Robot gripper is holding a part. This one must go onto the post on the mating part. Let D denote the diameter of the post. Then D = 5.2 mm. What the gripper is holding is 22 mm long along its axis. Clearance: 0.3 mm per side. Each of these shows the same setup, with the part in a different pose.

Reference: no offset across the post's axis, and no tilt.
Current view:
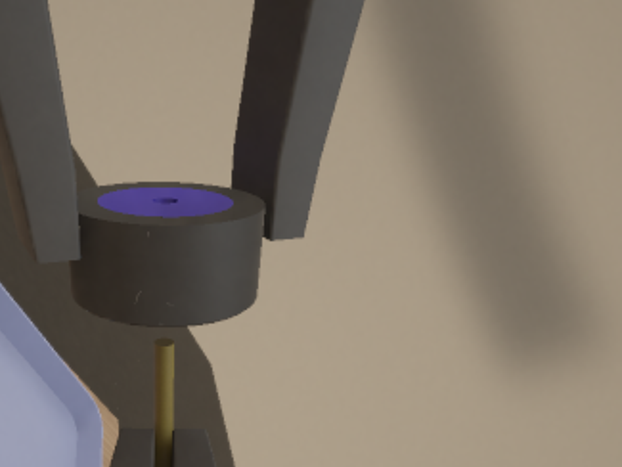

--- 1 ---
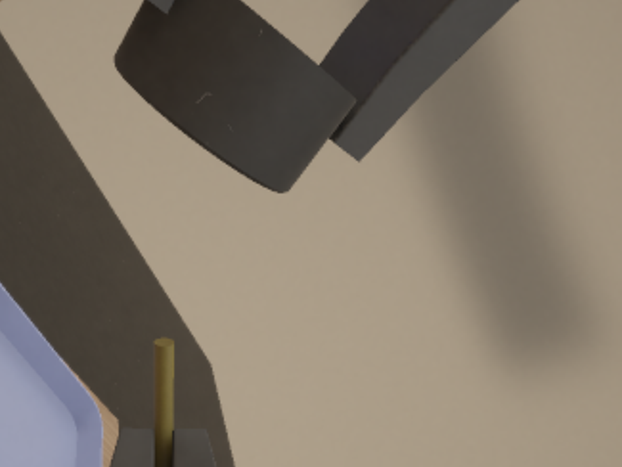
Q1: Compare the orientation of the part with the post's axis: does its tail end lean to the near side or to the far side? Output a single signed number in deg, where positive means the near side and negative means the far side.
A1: 4

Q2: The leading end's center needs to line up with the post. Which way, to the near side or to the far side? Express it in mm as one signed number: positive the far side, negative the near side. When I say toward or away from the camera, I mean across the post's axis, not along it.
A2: 1.2
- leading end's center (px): (203, 128)
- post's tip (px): (164, 342)

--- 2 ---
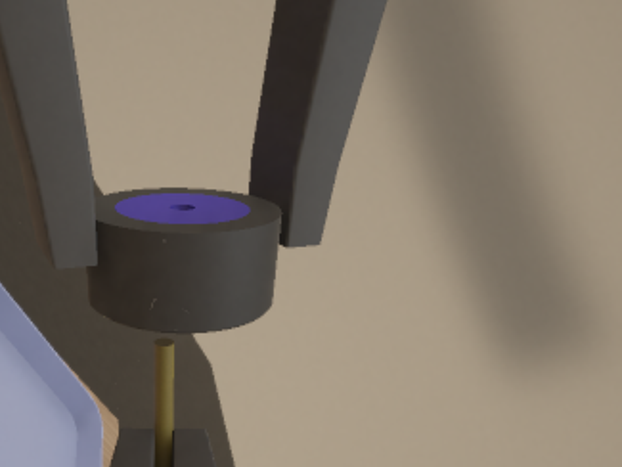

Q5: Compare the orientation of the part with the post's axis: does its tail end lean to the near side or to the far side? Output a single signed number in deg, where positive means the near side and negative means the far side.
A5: 0

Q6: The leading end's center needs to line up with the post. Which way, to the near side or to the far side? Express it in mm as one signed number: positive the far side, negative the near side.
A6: -0.3
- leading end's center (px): (180, 298)
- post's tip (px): (164, 342)

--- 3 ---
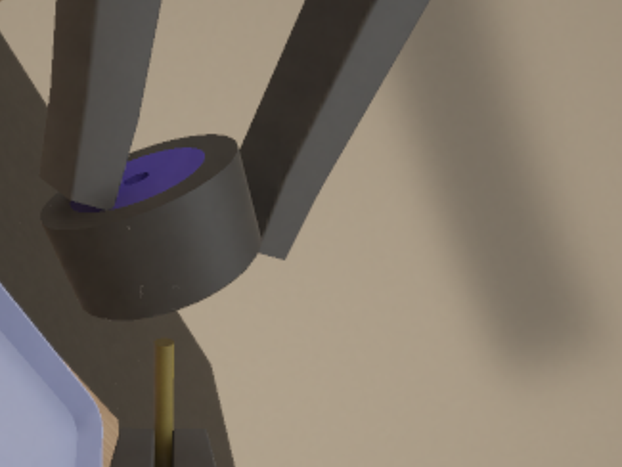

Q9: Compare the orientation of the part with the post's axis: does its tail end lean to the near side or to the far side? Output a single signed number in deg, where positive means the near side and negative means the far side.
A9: 7

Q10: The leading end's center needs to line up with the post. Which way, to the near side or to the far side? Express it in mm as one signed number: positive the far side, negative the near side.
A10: 2.3
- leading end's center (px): (168, 268)
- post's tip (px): (164, 342)

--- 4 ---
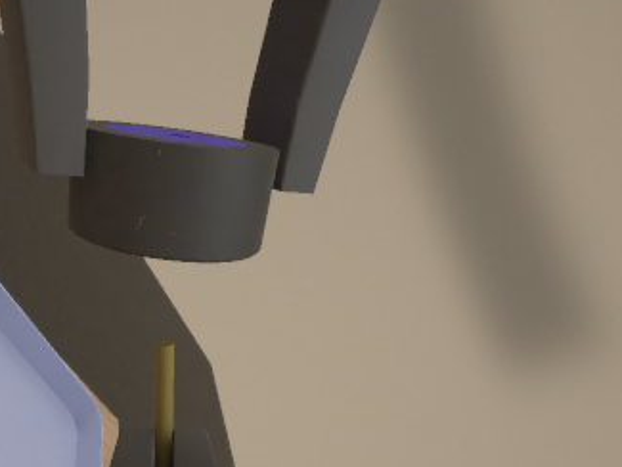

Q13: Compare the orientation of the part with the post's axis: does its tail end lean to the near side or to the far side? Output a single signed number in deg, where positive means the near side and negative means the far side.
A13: -3

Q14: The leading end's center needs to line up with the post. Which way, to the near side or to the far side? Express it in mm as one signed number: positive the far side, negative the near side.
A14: -0.2
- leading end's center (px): (164, 236)
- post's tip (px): (164, 342)

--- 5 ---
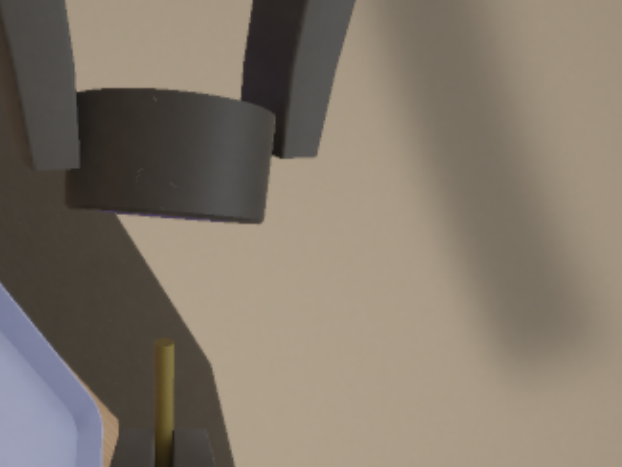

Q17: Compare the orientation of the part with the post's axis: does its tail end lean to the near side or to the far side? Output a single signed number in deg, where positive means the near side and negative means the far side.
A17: -14

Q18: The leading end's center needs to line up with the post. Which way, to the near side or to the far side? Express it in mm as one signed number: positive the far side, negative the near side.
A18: 1.3
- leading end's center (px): (164, 216)
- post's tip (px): (164, 342)

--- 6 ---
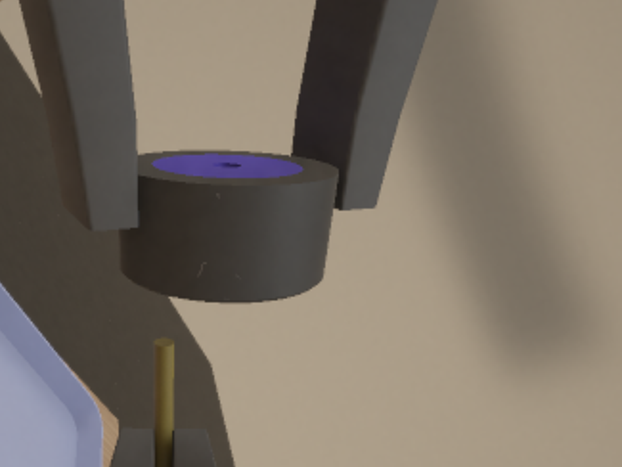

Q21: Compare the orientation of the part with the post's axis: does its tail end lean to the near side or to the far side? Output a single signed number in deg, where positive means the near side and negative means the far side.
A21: -1

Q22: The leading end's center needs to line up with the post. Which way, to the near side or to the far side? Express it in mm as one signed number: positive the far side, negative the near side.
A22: 9.7
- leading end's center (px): (220, 269)
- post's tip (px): (164, 342)

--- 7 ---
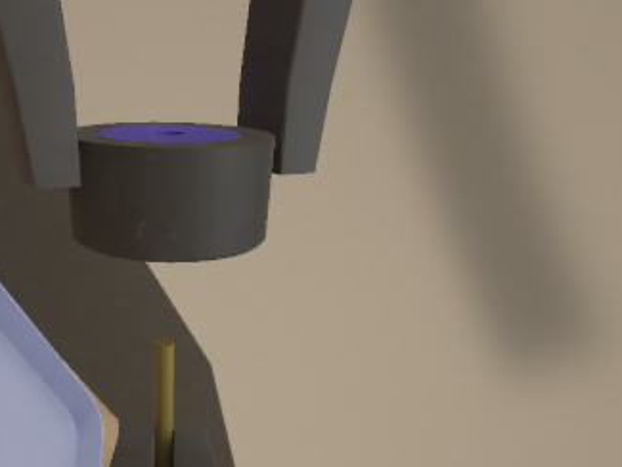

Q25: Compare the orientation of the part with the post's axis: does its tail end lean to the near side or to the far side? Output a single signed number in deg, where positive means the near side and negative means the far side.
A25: 0

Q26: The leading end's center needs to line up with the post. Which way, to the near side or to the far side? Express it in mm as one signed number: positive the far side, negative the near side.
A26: -0.7
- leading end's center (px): (168, 234)
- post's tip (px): (164, 342)
